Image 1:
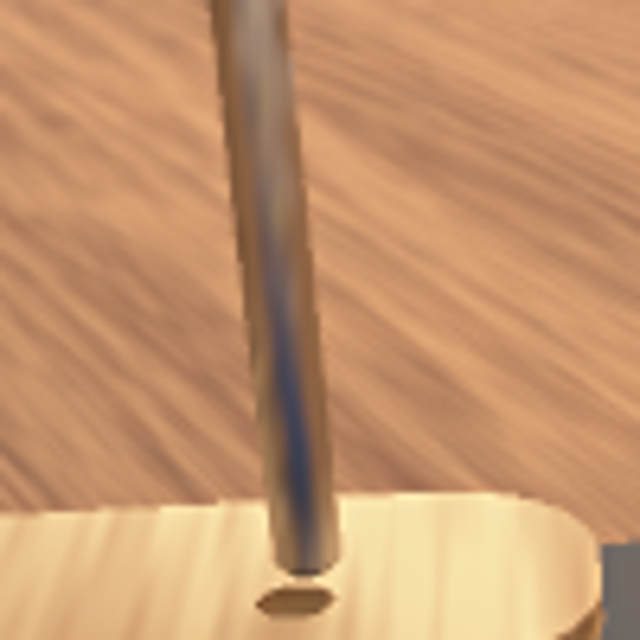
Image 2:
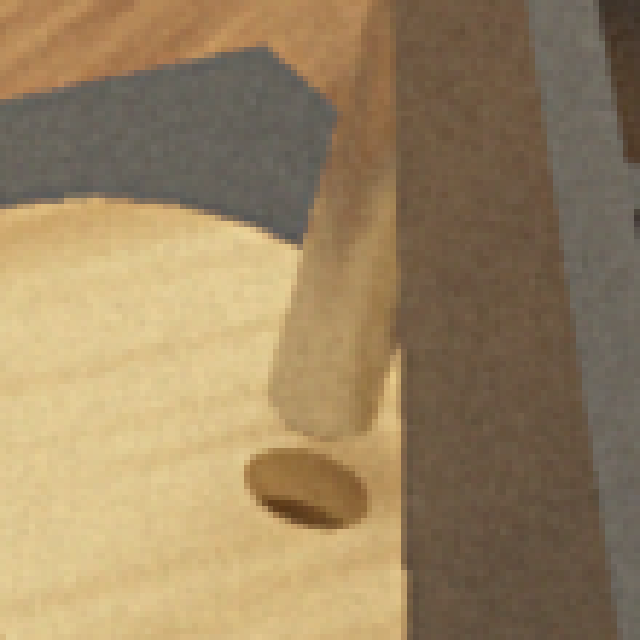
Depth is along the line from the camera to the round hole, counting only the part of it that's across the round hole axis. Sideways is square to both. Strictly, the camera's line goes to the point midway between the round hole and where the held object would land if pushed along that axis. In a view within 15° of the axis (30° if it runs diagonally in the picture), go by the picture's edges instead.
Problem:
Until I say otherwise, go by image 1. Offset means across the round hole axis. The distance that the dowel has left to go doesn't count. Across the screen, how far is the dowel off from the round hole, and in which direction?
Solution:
1.0 mm to the right
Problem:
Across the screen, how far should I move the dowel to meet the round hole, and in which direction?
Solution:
1.0 mm to the left
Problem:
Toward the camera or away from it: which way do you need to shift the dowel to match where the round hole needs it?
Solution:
Away
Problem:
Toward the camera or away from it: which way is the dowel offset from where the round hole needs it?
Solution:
Toward
